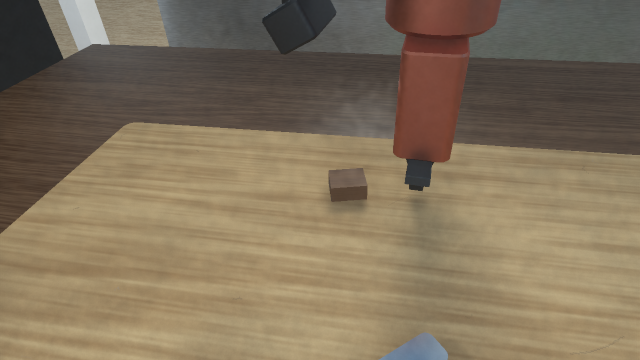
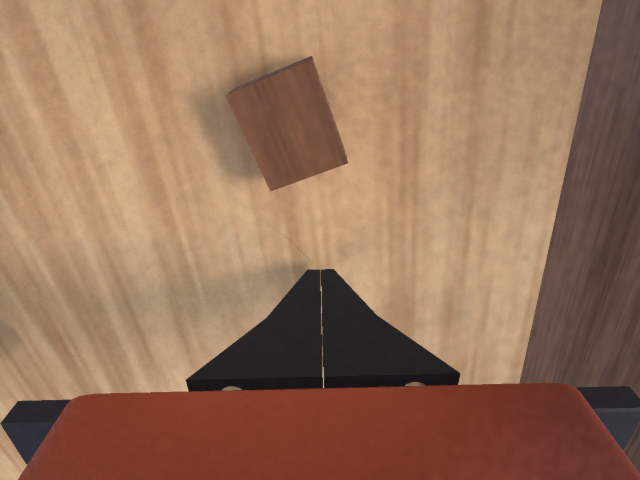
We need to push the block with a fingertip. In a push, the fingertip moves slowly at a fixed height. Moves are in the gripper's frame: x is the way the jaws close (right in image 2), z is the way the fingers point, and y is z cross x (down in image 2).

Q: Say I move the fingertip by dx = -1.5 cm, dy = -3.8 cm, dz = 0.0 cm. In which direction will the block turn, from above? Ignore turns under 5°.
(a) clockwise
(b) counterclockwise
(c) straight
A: a

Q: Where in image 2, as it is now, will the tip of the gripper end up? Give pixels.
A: [264, 169]

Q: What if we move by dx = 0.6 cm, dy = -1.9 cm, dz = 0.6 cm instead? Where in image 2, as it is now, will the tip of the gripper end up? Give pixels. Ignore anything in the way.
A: [340, 219]
